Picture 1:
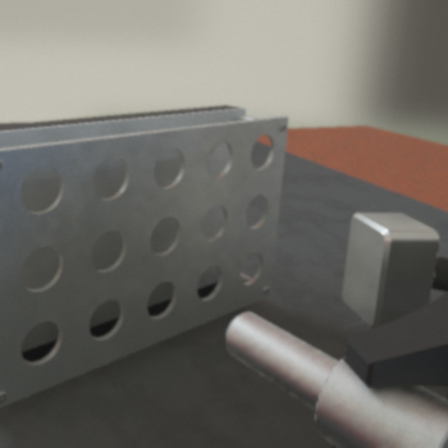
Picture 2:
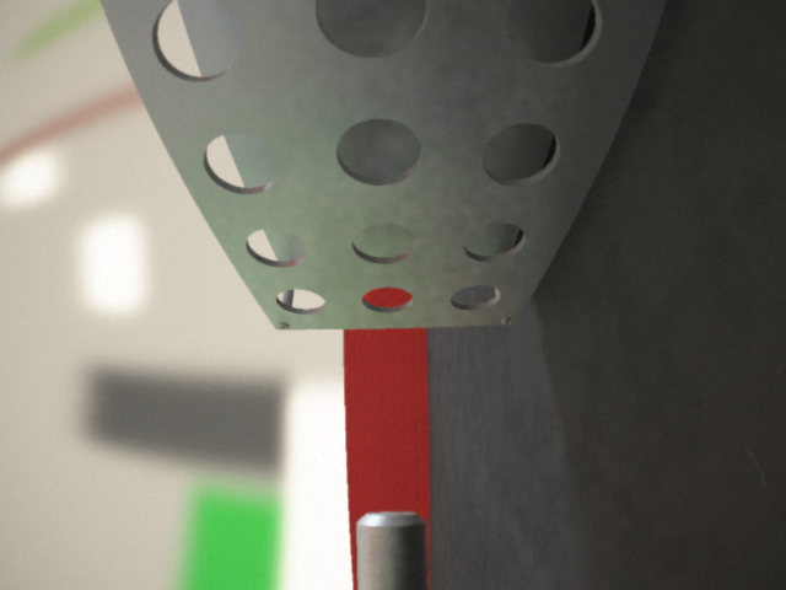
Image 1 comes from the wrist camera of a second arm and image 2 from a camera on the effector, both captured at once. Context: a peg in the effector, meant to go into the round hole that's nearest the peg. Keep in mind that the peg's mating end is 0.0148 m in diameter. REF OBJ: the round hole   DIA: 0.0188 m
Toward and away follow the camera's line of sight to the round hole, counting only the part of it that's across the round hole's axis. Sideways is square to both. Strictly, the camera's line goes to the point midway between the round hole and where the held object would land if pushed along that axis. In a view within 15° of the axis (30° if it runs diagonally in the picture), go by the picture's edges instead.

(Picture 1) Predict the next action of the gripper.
It's lined up and straight, so guide it straight in.
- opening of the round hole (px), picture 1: [109, 251]
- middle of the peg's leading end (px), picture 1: [237, 330]
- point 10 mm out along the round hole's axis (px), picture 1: [123, 259]
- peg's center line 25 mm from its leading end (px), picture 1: [305, 372]
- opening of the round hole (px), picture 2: [384, 245]
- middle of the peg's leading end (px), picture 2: [391, 513]
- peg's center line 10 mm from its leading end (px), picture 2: [392, 557]
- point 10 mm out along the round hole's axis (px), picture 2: [384, 274]
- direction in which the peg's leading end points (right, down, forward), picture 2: [-0.02, -0.86, 0.50]
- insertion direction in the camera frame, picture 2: [-0.02, -0.86, 0.51]
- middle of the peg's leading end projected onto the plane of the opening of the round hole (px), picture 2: [387, 245]
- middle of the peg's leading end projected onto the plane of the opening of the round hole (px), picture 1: [109, 253]
